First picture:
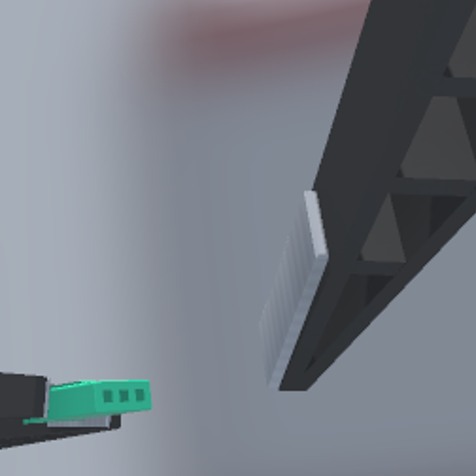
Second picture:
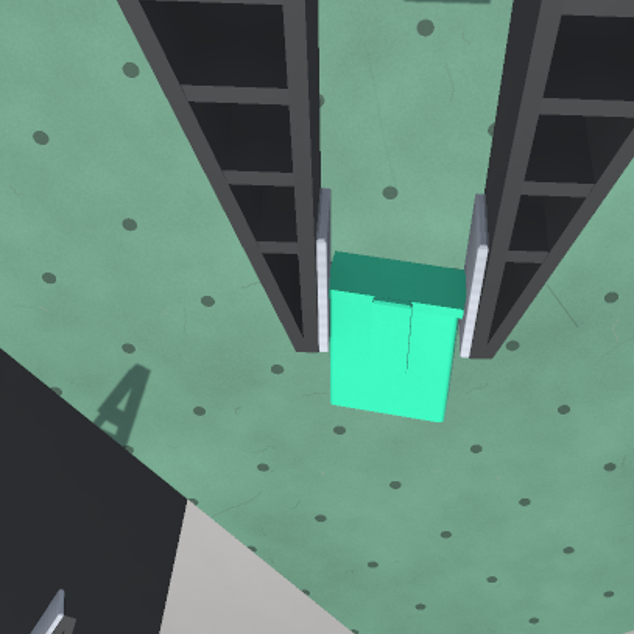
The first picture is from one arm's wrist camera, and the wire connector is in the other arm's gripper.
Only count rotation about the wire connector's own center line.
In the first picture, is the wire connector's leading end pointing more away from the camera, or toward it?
Toward

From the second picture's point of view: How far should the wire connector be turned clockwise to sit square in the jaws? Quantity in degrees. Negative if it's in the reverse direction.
-9

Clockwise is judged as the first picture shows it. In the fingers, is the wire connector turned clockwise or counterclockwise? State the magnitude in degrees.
Counterclockwise, 9°
